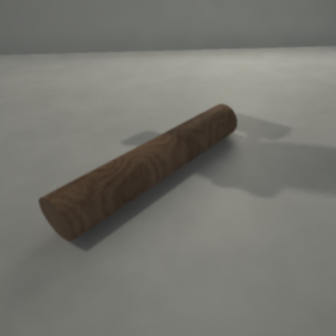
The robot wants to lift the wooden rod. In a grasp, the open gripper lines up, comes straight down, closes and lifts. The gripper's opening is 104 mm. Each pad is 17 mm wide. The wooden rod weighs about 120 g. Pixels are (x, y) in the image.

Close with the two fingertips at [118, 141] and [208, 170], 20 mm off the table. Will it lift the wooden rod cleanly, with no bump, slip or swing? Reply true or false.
true
